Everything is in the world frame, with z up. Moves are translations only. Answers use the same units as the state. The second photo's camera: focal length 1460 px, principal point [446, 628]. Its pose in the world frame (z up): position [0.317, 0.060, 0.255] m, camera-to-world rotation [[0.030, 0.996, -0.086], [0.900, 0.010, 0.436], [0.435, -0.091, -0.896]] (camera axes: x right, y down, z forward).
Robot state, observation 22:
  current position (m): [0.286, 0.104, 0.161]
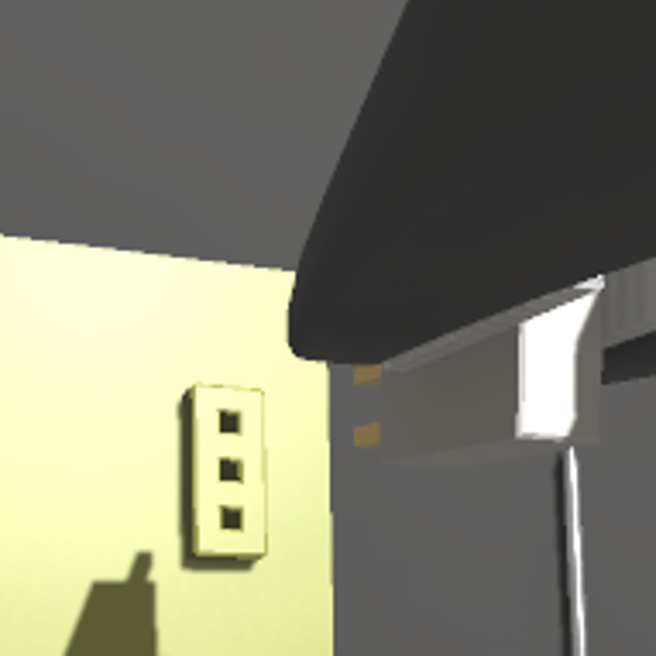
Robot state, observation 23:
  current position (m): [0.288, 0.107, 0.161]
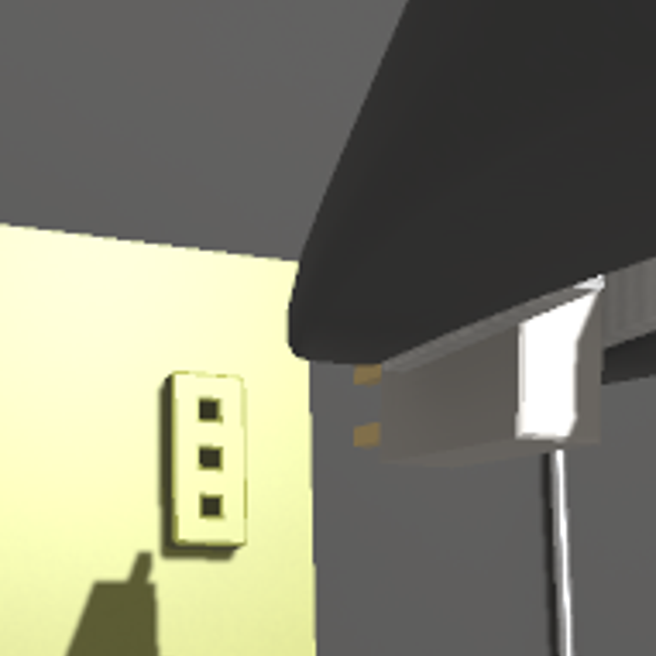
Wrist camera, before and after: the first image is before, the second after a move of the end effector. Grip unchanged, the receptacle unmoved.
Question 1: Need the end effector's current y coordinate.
0.107

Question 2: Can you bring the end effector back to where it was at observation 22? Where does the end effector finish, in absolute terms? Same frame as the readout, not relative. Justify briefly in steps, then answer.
Now at [0.288, 0.107, 0.161]
Move by [-0.002, -0.003, 0.000]
x: 0.288 - 0.002 = 0.286
y: 0.107 - 0.003 = 0.104
z: 0.161 + 0.000 = 0.161
Answer: [0.286, 0.104, 0.161]
